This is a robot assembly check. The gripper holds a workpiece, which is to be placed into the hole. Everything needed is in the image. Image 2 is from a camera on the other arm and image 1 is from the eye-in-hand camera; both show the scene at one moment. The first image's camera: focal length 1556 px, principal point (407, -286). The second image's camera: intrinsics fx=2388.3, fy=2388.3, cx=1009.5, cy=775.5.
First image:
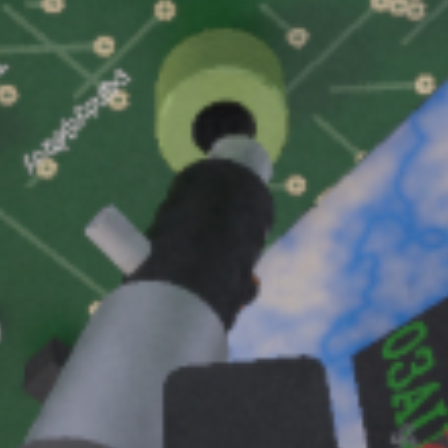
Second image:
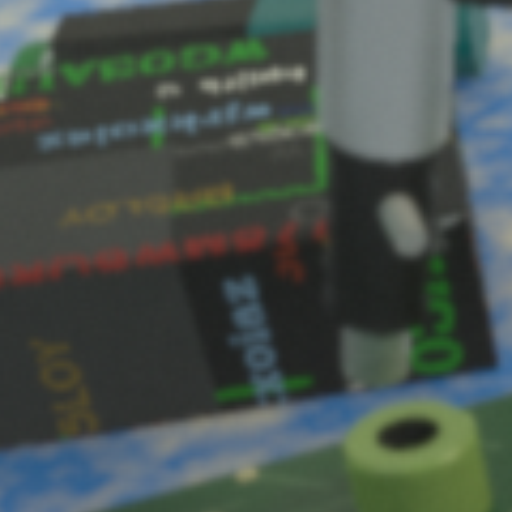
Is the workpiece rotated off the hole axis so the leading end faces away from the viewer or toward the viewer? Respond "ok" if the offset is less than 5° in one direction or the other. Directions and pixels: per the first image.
ok
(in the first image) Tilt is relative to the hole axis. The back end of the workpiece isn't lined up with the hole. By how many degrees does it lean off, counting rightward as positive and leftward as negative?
-16°
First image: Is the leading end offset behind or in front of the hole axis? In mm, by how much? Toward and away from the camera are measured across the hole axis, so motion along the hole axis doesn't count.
In front, 0.6 mm
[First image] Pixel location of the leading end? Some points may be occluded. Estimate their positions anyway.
(240, 163)
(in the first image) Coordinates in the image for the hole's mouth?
(223, 129)
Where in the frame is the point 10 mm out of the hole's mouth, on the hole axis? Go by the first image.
(228, 189)
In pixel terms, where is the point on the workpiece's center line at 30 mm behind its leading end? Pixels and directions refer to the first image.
(138, 388)
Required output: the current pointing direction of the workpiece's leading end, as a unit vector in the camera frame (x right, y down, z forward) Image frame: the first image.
[0.13, -0.24, 0.96]
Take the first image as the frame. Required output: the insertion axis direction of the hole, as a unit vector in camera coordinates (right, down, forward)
[-0.15, -0.26, 0.95]
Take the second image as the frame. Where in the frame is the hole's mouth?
(407, 433)
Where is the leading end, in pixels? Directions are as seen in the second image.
(375, 368)
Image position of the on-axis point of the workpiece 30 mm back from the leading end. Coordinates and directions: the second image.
(384, 71)
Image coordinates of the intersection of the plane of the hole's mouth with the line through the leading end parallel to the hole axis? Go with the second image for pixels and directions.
(392, 436)
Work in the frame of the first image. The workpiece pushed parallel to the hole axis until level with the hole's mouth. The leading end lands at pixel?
(237, 122)
